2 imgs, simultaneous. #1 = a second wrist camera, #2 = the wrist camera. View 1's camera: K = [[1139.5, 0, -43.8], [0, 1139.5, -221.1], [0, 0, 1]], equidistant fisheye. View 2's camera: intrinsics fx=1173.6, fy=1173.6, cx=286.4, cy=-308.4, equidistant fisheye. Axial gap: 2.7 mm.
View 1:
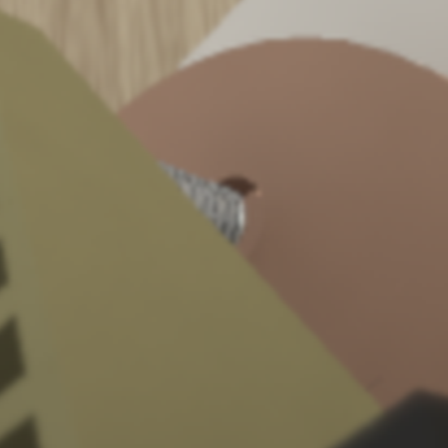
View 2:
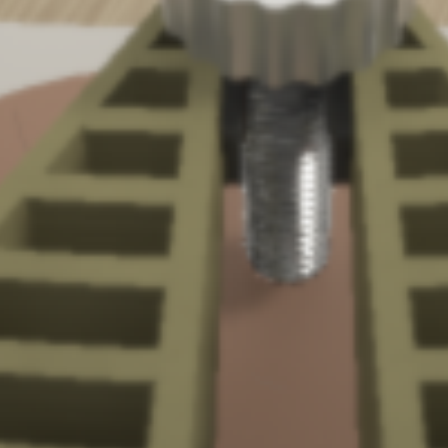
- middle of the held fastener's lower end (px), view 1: (219, 231)
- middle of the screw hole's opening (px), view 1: (228, 221)
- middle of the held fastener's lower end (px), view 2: (287, 251)
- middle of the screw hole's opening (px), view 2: (285, 245)
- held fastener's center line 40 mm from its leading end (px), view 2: (287, 9)
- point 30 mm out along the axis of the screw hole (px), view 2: (299, 126)
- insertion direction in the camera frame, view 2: [-0.05, 0.77, 0.63]
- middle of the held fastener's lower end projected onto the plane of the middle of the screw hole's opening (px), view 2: (286, 260)
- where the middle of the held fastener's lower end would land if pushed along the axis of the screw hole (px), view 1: (234, 234)

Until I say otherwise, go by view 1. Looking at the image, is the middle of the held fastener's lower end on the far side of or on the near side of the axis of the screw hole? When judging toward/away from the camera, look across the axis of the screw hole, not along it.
near side

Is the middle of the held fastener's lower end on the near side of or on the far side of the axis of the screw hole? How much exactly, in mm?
near side, 1 mm

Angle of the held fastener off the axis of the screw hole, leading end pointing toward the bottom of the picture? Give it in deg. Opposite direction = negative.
6

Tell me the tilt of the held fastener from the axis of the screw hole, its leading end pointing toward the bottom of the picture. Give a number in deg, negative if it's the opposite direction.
6

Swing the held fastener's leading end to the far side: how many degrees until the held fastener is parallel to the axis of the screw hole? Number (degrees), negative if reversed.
10

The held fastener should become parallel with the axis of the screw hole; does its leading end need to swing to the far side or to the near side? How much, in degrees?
far side, 10 degrees

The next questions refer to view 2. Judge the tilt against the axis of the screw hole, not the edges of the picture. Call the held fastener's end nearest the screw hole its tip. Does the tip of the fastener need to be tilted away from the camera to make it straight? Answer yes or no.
yes

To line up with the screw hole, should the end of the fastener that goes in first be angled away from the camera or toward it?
away
